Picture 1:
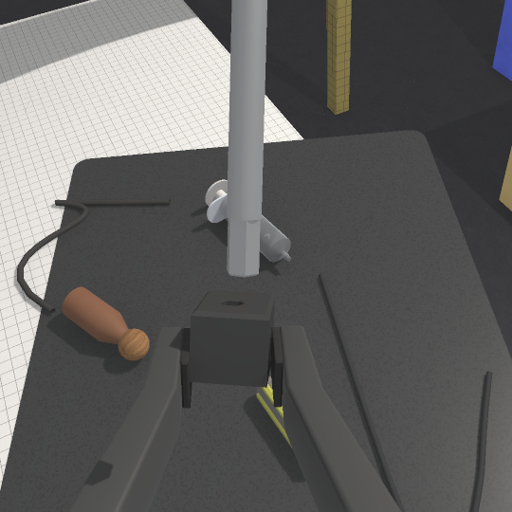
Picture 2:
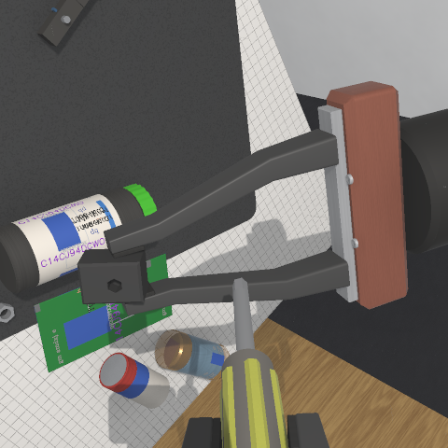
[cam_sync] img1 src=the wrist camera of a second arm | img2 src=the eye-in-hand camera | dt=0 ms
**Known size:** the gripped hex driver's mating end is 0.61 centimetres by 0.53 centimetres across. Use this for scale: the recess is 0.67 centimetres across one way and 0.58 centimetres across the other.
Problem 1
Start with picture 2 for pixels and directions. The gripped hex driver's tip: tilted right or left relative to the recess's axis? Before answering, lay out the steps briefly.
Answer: Tip at [239, 284]
50 mm back along its center line: [245, 348]
If it were straight, that would be at [239, 347]
The difference has a component of 6.0 px right
At about 2.99 px/mm, that's 6.0 / 2.99 = 2.0 mm
Its rear end leans asin(2.0 / 50) = 2° that way, so its tip points left
Answer: left

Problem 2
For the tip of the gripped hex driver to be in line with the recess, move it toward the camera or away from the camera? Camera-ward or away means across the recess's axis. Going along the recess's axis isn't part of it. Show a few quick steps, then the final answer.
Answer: Picture 2: tip at [239, 284], recess at [114, 286]
Picture 1: tip at [242, 273], recess at [231, 302]
Let g be the gap along the axis, d the offset away from picture 2's camera, and s the offset to the right in picture 2
s ≈ 50.1 mm
In picture 2 it looks -18.6 mm out along the axis: 0.46 g + 0.87 d - 0.17 s = -18.6
In picture 1 it looks 5.0 mm out along the axis: 0.97 g + 0.08 d - 0.21 s = 5.0
Solving: g = 17.7 mm, d = -21.0 mm
Answer: away

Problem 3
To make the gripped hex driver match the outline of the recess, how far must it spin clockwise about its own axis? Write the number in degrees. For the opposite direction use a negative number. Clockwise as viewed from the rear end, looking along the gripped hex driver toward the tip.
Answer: -16
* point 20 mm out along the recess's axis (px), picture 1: [234, 225]
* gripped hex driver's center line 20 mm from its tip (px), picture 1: [245, 161]
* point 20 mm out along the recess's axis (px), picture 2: [105, 307]
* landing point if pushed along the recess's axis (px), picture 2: [239, 266]
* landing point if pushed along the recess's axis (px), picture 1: [238, 373]
